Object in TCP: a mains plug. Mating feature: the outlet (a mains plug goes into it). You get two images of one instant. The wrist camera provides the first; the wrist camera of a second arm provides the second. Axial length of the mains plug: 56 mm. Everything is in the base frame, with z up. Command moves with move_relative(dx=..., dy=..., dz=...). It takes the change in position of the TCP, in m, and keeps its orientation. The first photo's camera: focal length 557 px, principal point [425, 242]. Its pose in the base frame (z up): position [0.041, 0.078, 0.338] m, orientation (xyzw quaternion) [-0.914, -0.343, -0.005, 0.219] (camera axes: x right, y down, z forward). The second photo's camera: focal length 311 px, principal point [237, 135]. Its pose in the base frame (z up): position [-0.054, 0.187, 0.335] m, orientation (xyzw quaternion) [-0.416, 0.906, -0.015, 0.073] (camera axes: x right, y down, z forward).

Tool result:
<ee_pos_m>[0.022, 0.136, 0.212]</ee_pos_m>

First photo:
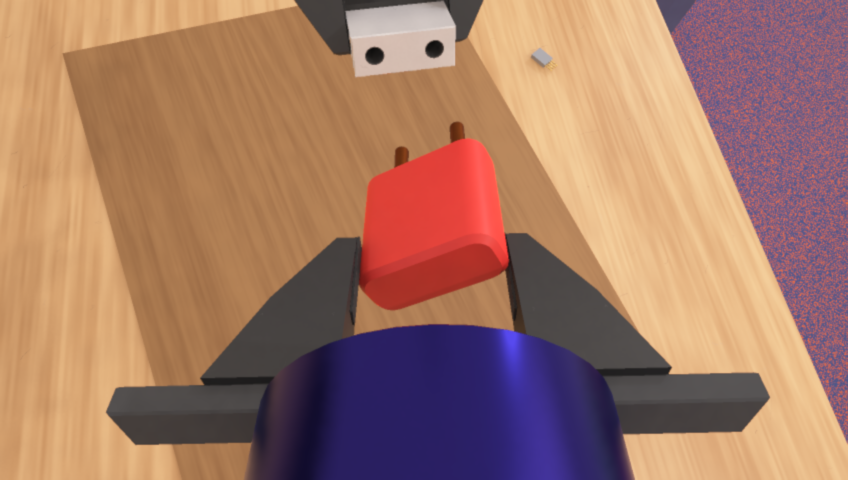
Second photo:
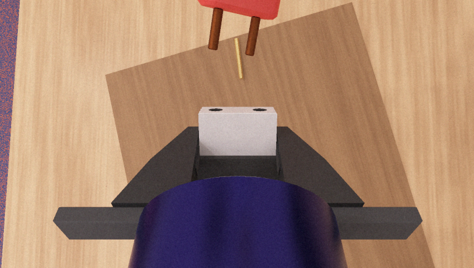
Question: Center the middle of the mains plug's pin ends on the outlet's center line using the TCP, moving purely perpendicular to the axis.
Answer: move_relative(dx=-0.008, dy=0.000, dz=0.015)
